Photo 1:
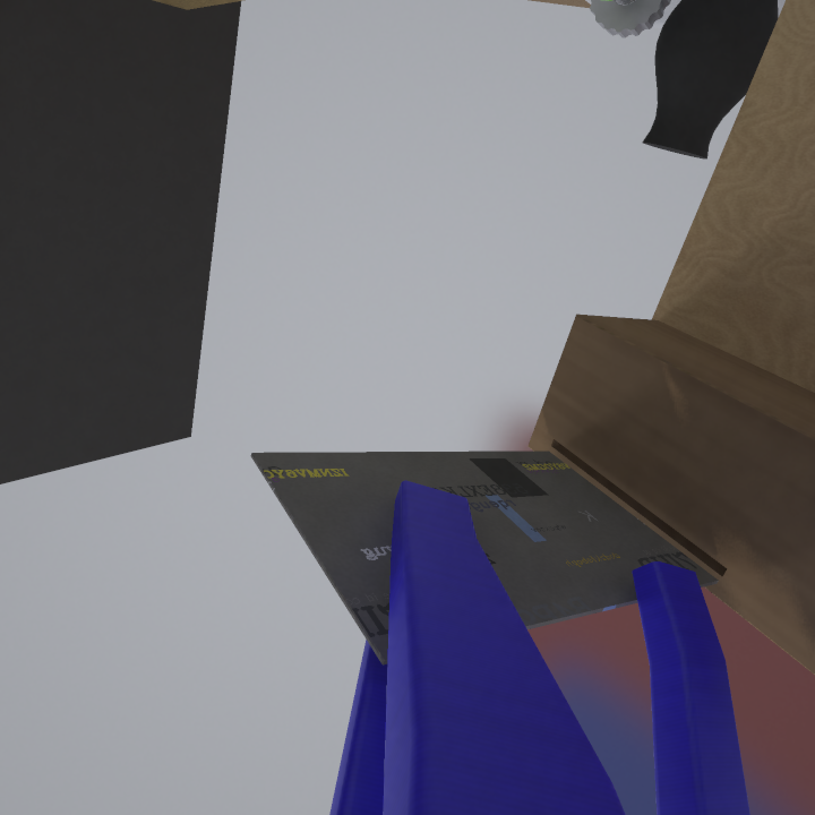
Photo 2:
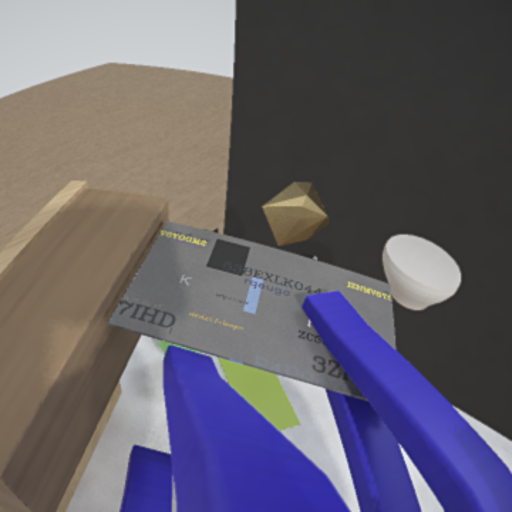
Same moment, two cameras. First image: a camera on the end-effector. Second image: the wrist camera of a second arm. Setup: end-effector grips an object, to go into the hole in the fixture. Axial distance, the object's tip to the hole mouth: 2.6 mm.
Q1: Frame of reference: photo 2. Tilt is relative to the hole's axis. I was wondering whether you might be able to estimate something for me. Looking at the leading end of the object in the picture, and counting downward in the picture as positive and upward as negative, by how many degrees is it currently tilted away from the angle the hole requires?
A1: -3°

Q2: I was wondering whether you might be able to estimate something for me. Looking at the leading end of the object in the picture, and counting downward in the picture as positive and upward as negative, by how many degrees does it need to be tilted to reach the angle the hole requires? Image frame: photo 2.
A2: +3°

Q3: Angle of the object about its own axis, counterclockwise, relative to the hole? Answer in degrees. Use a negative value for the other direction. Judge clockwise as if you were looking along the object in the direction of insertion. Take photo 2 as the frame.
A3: +1

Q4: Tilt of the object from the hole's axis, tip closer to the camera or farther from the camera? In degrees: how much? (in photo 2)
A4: closer, 3°

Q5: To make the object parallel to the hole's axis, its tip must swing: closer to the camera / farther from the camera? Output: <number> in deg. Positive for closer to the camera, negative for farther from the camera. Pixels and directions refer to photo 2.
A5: -3

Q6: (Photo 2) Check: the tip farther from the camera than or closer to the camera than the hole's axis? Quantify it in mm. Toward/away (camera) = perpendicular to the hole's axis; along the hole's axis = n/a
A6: closer, 2.0 mm
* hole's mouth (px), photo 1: x=627, y=499
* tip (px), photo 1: x=622, y=508
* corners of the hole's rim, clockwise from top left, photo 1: x=553, y=439, x=726, y=568, x=722, y=576, x=551, y=446
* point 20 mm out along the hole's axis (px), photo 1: x=572, y=509
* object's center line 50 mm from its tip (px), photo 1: x=468, y=523
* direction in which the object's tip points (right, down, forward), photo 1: [0.81, 0.04, 0.59]
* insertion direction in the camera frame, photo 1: [0.83, -0.03, 0.56]
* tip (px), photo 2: x=141, y=265
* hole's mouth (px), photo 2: x=135, y=265
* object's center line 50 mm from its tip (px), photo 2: x=292, y=306
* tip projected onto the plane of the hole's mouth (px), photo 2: x=133, y=264
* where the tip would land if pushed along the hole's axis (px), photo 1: x=629, y=507

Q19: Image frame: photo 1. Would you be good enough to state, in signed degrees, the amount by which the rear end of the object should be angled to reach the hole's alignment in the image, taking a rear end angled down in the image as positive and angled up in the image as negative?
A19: +3°

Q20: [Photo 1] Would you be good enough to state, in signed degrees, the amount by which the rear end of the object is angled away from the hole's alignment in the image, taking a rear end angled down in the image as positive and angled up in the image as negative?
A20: -3°
